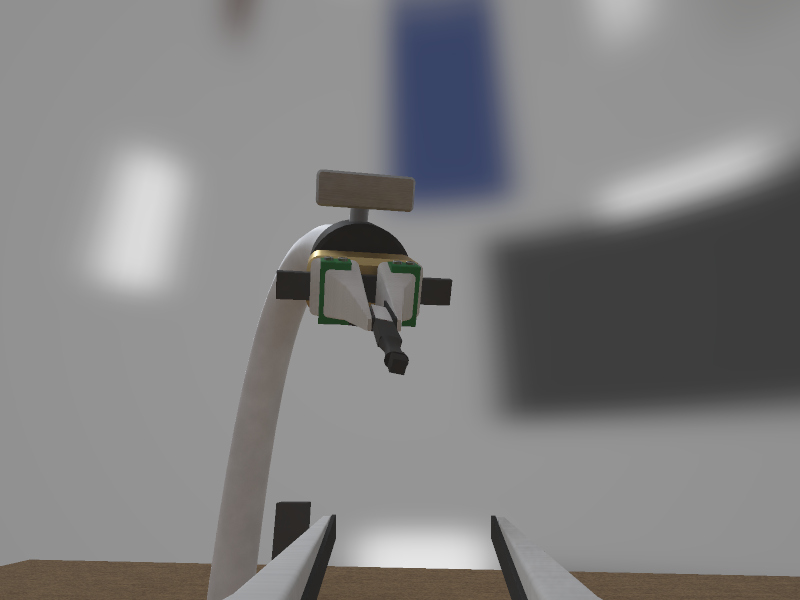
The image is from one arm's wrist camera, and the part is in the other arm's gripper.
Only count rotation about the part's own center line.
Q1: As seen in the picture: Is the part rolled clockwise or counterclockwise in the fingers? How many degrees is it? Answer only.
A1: 10.6 deg clockwise
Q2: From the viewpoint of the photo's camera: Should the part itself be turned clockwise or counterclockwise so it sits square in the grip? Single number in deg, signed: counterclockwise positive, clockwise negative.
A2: 10.6
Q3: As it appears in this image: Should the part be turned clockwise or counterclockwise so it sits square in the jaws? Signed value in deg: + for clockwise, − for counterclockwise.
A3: -10.6
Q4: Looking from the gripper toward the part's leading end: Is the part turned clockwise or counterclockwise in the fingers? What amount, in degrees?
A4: 10.6 deg counterclockwise
